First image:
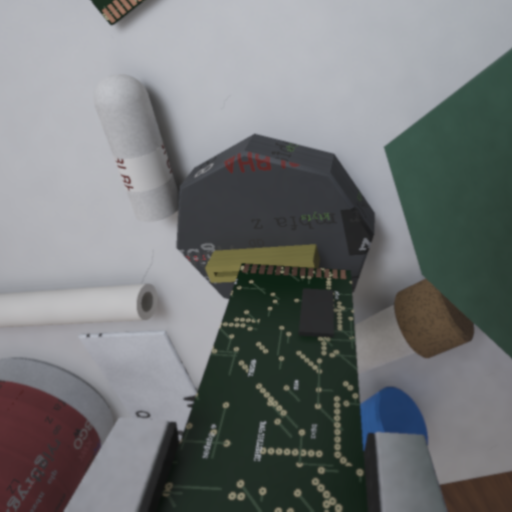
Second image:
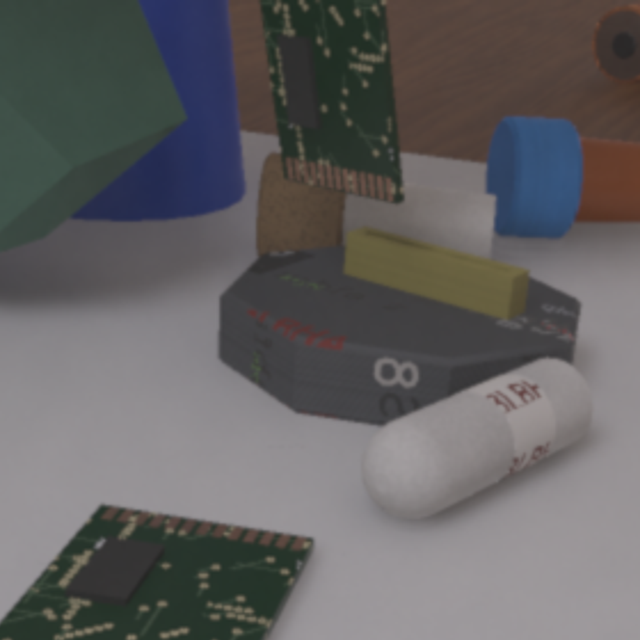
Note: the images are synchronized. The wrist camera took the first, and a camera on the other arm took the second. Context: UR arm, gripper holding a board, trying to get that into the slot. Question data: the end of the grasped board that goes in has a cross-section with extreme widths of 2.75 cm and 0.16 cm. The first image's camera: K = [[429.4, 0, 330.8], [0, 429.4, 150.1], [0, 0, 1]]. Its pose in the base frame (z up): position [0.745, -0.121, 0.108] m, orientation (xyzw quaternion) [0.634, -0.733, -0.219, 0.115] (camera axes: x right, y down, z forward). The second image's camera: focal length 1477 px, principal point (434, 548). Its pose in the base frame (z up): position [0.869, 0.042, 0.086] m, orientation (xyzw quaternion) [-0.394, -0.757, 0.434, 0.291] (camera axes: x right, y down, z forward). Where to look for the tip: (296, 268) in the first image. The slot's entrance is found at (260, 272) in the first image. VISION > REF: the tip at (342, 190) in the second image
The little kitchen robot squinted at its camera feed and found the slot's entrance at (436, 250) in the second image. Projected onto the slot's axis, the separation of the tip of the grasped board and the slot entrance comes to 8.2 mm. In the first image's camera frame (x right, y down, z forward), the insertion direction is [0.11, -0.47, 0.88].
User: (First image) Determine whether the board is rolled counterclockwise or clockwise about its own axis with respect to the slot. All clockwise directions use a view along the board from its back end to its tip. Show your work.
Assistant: Across its tip, its midline runs from (241, 265) to (350, 272)
Matched to the slot, that would run from (243, 276) to (350, 261)
So it's rolled about 14° clockwise
So: Clockwise
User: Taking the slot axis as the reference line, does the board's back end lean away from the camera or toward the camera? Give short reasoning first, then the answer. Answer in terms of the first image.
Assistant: Tip at (296, 268)
50 mm back along its center line: (268, 474)
If it were straight, that would be at (236, 504)
The difference has a component of 30.1 px toward the camera
At about 3.36 px/mm, that's 30.1 / 3.36 = 9.0 mm
Its back end leans asin(9.0 / 50) = 10° that way, so its tip points away from the camera
So: Toward
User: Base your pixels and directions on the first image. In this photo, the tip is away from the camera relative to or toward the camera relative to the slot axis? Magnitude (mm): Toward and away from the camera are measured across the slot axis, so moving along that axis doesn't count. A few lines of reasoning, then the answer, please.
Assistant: The first image: tip at (296, 268), slot at (260, 272)
The second image: tip at (342, 190), slot at (436, 250)
Let g be the gap along the axis, d the offset away from the first image's camera, and s the offset to the right in the first image
s ≈ 8.9 mm
In the first image it looks -3.5 mm out along the axis: 0.72 g + 0.69 d - 0.03 s = -3.5
In the second image it looks -16.1 mm across the axis (right is positive): 0.83 d - 0.56 s = -16.1
Solving: g = 8.3 mm, d = -13.4 mm
So: Toward, 13.4 mm
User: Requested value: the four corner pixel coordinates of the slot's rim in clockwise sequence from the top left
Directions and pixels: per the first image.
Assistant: (213, 272), (307, 267), (308, 272), (215, 277)
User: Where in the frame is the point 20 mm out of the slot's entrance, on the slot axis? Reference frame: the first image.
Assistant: (239, 331)
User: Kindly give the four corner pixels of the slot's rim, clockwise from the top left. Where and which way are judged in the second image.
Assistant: (362, 233), (369, 231), (513, 269), (507, 272)
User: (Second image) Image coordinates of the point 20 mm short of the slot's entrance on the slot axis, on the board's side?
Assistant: (449, 126)
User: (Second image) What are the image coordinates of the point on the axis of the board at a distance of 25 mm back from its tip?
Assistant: (323, 29)
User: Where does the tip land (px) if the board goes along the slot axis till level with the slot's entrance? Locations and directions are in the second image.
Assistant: (338, 240)
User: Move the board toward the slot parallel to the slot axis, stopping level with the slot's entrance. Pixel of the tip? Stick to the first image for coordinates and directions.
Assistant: (301, 247)
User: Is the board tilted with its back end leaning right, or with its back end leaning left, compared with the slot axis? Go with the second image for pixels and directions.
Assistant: Left
